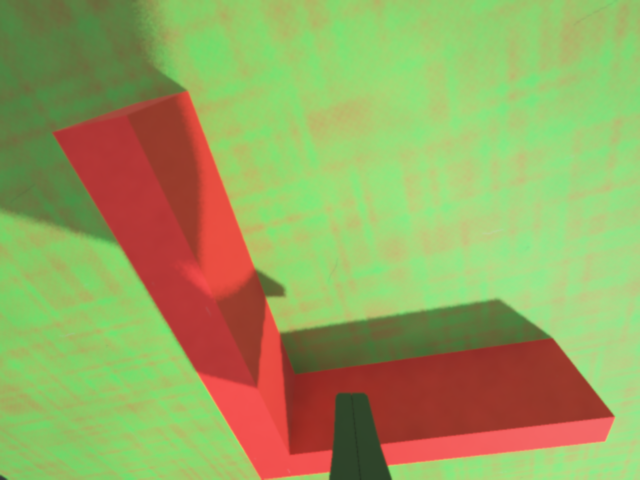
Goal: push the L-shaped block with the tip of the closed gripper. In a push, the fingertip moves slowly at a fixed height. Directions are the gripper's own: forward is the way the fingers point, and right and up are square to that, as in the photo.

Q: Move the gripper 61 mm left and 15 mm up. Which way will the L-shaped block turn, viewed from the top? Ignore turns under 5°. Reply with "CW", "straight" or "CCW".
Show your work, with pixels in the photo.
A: The push goes from (350, 395) to (152, 367).
In the photo, it goes mostly left.
The center of mass is at (331, 362). Projected to the push's height, it's at (332, 394).
The push's line passes through the center of mass.
Pushing left, through the center of mass, slides it with almost no turn.
Answer: straight

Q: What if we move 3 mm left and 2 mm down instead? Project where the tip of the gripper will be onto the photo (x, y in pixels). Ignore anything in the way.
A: (342, 399)

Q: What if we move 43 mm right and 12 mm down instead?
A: (474, 415)
